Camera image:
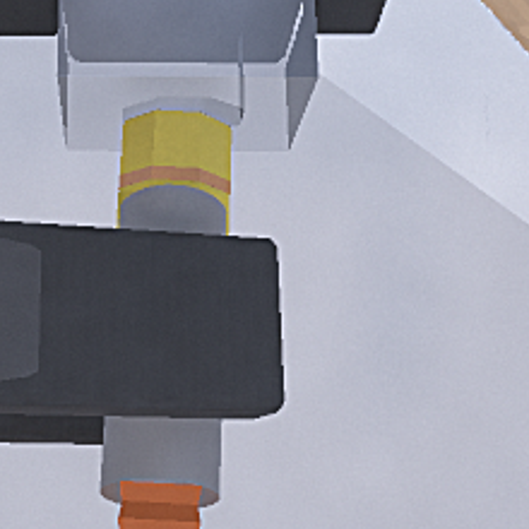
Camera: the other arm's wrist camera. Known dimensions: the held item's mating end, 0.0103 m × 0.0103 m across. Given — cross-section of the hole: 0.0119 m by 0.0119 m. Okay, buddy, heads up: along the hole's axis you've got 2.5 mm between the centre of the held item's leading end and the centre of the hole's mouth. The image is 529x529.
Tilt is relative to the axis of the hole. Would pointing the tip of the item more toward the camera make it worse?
No

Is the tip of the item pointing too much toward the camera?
No

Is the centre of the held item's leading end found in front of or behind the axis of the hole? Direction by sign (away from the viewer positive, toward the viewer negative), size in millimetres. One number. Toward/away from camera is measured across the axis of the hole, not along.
-3

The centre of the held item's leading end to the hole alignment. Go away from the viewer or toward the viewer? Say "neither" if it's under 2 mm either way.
Away

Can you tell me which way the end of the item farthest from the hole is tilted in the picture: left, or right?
Left
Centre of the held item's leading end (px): (176, 131)
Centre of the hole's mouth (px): (182, 116)
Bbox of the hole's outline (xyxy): [122, 97, 243, 134]
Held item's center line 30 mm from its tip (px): (161, 454)
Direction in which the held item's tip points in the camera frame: [0.05, -0.88, 0.47]
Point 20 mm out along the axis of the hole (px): (184, 321)
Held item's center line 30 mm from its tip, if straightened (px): (180, 459)
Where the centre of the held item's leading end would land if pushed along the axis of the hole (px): (176, 106)
